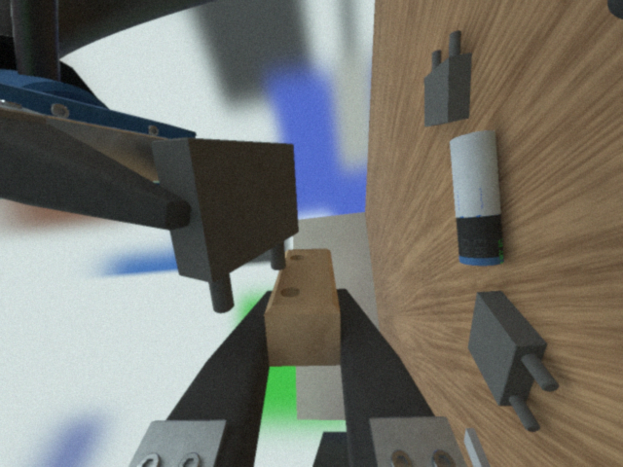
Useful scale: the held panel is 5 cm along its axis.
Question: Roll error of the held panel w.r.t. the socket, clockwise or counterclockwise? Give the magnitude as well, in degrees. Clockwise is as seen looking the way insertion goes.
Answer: 24.4° clockwise
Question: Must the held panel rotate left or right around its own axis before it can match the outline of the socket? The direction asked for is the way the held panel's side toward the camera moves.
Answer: right
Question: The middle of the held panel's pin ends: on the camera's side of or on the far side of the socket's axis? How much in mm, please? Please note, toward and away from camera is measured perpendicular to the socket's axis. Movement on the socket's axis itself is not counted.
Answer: 8.1 mm to the camera's side
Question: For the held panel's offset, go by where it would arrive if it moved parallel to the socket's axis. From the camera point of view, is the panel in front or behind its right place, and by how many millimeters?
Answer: In front, 8.1 mm
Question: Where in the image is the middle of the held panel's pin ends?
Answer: (255, 285)
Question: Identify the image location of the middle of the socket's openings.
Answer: (294, 272)
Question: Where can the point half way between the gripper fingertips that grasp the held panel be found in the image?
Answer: (252, 208)
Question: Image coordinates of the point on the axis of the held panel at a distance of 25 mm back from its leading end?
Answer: (247, 220)
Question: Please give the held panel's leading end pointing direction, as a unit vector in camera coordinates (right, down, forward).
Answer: [0.04, 0.96, 0.28]
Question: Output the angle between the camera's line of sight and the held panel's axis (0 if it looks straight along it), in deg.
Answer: 62.4
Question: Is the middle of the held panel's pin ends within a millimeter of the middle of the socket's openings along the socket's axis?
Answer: yes
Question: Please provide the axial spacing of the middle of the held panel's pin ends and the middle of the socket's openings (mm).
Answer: 0.3
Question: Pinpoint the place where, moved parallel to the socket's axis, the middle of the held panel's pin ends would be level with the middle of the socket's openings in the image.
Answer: (255, 286)
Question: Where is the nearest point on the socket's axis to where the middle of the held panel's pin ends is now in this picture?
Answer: (294, 271)
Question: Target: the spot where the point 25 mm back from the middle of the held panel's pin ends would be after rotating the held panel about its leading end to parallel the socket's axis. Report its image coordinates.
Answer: (248, 220)
